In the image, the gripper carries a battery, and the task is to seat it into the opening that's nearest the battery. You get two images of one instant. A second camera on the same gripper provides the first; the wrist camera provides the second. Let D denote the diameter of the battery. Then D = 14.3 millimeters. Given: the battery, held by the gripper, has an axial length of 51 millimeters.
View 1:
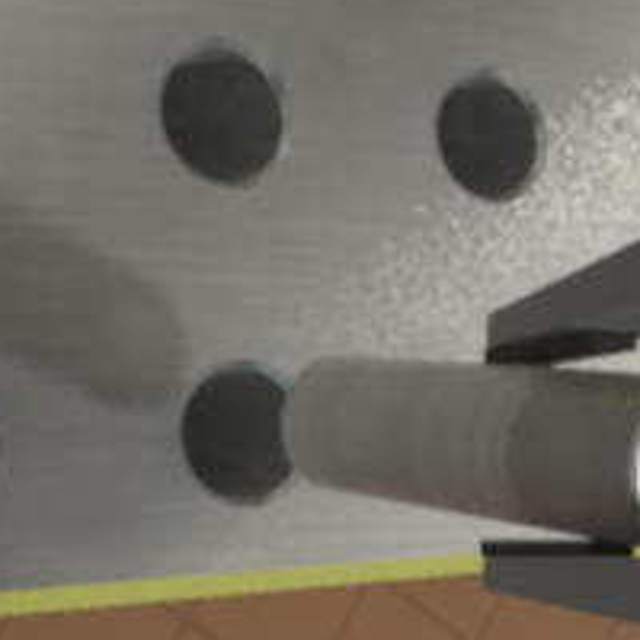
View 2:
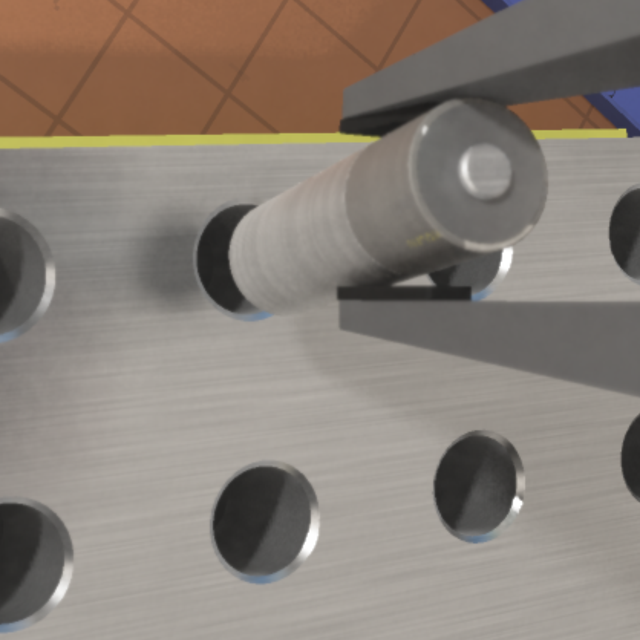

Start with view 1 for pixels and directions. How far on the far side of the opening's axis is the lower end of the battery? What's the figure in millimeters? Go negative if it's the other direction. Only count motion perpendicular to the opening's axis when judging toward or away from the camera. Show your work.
View 1: tip at [336, 422], opening at [245, 433]
View 2: tip at [283, 259], opening at [249, 259]
Let g be the gap along the axis, d the offset away from view 1's camera, and s the offset downward in view 1
s ≈ 0.2 mm
In view 1 it looks 9.5 mm out along the axis: 0.43 g + 0.9 d = 9.5
In view 2 it looks 4.1 mm out along the axis: 0.45 g - 0.89 d - 0.1 s = 4.1
Solving: g = 15.4 mm, d = 3.2 mm
Answer: 3.2
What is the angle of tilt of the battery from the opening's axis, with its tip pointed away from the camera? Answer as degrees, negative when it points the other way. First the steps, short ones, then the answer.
If it were straight, the battery would be seen about 29° from end-on
It's seen about 35° from end-on
Its back end leans 35 - 29 = 6° away from the camera, so its tip points toward the camera
Answer: -6
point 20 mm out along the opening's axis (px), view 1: [330, 421]
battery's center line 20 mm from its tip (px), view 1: [457, 437]
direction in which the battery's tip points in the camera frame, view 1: [-0.62, -0.13, 0.77]
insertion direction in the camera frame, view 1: [-0.53, 0.00, 0.85]
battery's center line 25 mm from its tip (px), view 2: [366, 222]
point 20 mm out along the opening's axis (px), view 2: [323, 255]
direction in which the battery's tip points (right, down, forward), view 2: [-0.37, 0.13, 0.92]
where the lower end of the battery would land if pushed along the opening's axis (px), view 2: [228, 261]
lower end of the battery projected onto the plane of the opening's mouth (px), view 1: [271, 431]
